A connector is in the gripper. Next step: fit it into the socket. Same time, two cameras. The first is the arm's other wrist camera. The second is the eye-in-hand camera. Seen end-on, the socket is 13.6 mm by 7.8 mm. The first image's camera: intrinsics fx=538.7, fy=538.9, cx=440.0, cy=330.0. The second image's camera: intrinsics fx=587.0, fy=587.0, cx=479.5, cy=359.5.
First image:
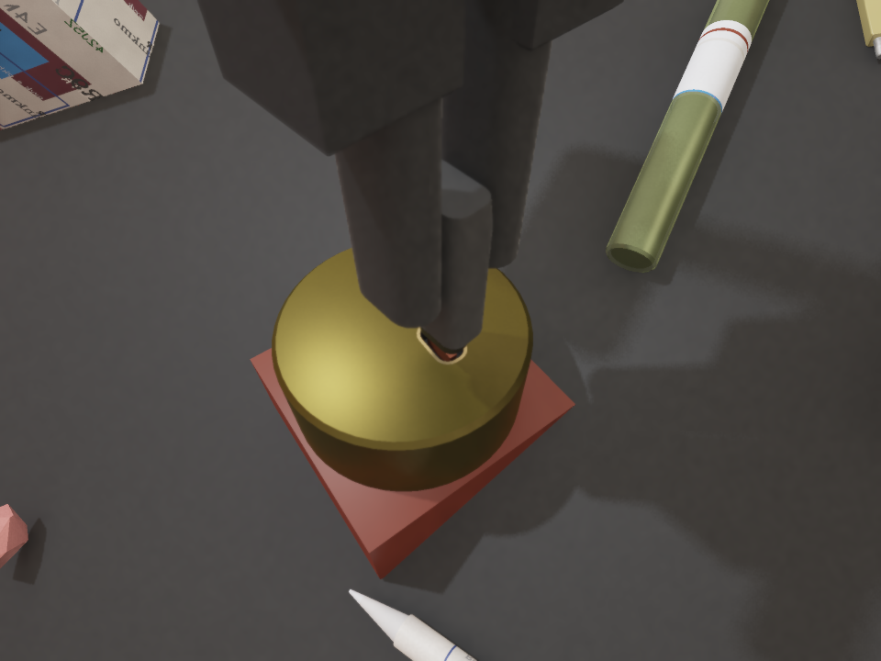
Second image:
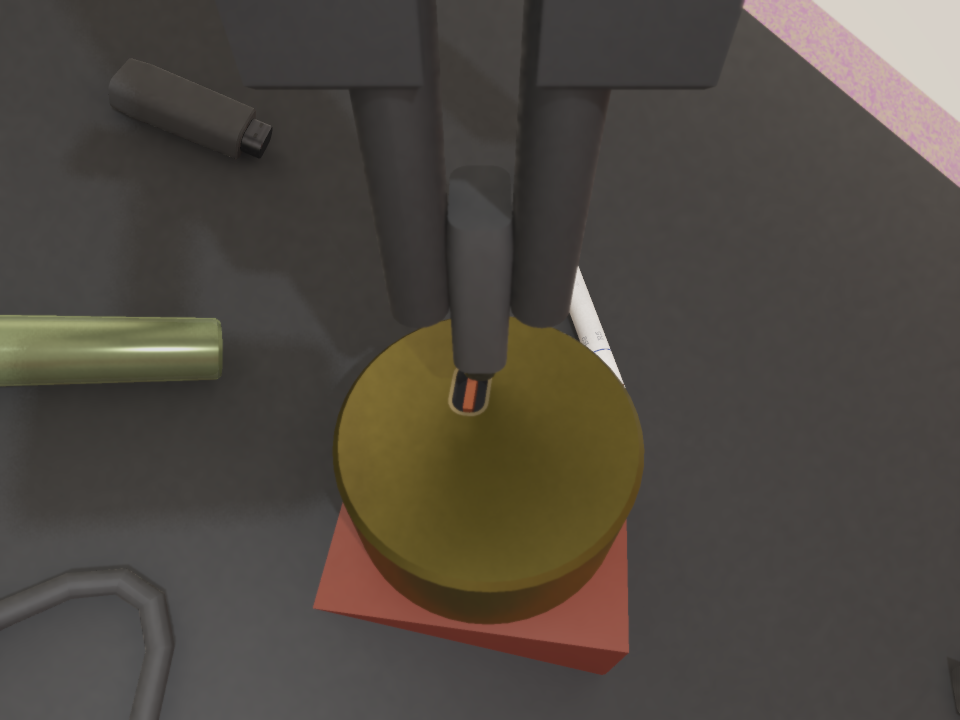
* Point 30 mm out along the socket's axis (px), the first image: (442, 263)
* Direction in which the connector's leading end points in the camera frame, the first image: [0.00, 0.59, 0.81]
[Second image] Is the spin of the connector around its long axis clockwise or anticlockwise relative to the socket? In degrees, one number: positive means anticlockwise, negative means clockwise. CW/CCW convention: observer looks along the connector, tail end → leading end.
7
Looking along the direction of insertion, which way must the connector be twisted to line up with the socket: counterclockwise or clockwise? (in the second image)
clockwise
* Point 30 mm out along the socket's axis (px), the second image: (468, 304)
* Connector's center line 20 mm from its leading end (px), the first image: (443, 281)
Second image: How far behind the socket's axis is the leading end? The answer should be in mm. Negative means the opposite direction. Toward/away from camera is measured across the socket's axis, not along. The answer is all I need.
3.0
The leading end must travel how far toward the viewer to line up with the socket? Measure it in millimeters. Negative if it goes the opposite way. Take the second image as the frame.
3.0
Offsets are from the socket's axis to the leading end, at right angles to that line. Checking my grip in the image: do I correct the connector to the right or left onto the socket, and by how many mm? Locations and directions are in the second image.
Left, 2.3 mm
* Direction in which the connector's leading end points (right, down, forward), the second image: [0.00, 0.59, 0.81]
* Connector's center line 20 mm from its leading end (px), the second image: (480, 299)
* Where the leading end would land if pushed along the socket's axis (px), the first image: (443, 352)
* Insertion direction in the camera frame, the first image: [0.00, 0.59, 0.81]
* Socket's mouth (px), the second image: (470, 388)
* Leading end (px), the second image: (480, 358)
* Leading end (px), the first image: (443, 334)
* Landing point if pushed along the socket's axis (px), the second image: (480, 377)
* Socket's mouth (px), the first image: (441, 341)
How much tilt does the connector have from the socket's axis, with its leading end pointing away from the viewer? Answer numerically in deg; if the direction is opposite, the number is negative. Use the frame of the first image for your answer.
0
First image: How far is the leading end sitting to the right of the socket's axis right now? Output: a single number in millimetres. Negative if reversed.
0.5
